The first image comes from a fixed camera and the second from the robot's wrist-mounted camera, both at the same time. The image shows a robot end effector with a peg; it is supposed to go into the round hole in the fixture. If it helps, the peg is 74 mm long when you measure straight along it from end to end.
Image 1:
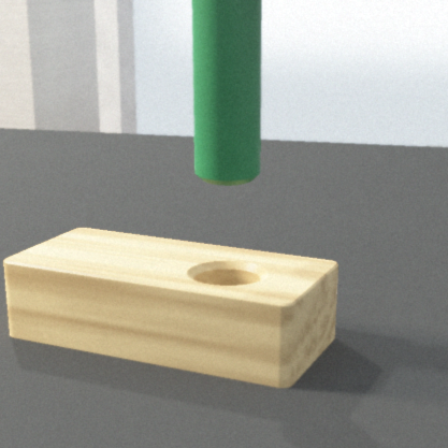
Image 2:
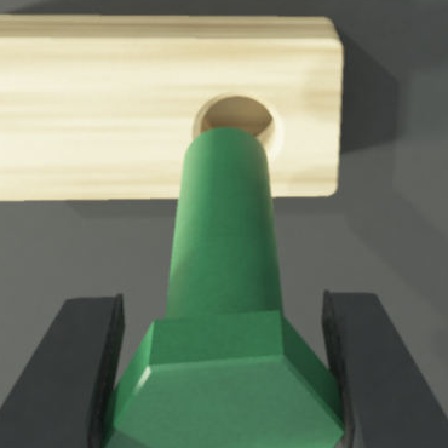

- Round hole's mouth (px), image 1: (227, 272)
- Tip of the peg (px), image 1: (227, 177)
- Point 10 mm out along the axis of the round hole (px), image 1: (227, 238)
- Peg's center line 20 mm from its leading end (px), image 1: (227, 105)
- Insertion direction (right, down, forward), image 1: [-0.02, 0.93, 0.36]
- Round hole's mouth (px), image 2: (238, 134)
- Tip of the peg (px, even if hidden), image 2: (226, 161)
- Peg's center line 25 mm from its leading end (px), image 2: (225, 226)
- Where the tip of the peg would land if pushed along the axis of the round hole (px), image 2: (229, 117)
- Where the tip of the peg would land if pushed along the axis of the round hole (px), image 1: (227, 267)
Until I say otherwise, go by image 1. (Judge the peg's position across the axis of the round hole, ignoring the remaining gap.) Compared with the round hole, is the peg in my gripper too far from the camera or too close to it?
It's too far from the camera.
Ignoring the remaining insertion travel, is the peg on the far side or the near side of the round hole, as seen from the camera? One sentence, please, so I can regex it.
It is on the far side.
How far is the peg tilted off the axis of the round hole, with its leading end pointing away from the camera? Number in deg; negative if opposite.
5
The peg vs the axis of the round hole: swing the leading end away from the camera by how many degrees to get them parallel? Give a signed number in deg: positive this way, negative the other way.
-5
